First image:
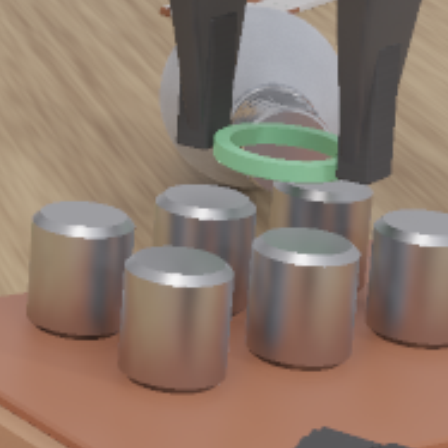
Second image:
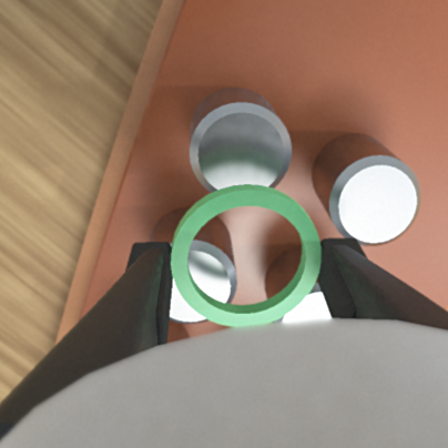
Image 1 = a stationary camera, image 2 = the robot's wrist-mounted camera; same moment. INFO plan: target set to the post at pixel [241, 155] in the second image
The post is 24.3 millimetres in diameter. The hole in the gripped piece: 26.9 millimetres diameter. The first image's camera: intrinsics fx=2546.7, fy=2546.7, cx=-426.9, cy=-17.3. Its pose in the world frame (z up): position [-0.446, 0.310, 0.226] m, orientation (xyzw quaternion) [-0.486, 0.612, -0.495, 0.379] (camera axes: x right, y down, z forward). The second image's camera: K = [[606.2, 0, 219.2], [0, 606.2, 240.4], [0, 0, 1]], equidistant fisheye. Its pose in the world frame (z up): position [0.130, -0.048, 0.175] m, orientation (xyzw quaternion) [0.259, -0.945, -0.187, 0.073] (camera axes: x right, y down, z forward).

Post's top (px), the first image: [323, 180]
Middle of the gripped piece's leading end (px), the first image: [284, 161]
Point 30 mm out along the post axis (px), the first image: [333, 64]
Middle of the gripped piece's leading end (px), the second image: [245, 254]
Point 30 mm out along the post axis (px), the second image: [253, 196]
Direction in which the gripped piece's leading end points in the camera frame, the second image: [-0.07, -0.40, 0.92]
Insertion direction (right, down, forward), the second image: [-0.04, -0.39, 0.92]
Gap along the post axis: 9.4 mm
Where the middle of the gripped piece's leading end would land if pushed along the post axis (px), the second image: [242, 238]
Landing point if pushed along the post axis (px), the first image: [281, 197]
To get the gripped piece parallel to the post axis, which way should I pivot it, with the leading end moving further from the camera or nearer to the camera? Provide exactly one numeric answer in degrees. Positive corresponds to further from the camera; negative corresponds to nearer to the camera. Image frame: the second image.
+0.7
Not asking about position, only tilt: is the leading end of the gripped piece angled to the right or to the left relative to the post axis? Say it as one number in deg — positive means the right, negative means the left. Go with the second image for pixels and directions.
-1.4
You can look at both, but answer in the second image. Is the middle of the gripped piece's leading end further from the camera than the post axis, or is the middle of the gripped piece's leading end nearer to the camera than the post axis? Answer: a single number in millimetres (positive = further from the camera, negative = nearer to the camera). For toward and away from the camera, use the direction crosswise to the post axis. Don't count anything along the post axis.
+20.6
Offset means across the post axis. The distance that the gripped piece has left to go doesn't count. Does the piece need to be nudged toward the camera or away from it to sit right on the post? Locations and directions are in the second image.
Toward it
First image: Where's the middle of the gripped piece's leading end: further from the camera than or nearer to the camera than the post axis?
Nearer
